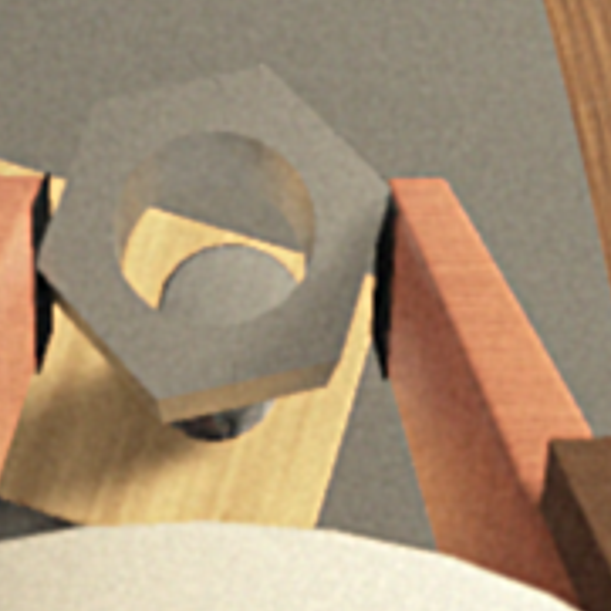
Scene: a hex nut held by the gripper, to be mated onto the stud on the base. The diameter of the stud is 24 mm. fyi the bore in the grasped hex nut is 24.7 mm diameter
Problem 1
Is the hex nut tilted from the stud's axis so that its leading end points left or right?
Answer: right
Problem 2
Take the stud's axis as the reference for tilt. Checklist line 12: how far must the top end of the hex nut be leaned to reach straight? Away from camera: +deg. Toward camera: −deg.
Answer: 3°
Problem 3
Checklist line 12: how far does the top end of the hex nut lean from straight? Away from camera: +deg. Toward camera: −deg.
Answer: -3°
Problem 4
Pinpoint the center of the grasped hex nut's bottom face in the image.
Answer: (213, 269)
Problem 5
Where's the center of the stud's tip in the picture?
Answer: (233, 313)
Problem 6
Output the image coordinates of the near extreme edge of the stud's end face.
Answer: (217, 381)
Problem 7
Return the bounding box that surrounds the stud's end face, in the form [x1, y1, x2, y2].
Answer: [162, 246, 303, 382]
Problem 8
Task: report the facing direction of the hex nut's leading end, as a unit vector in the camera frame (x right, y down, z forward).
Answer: [0.08, 0.37, 0.93]
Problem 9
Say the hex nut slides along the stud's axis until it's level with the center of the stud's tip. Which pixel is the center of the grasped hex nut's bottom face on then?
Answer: (205, 312)
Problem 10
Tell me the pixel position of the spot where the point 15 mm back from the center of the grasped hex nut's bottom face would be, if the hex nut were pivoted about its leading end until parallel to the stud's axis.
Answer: (220, 234)
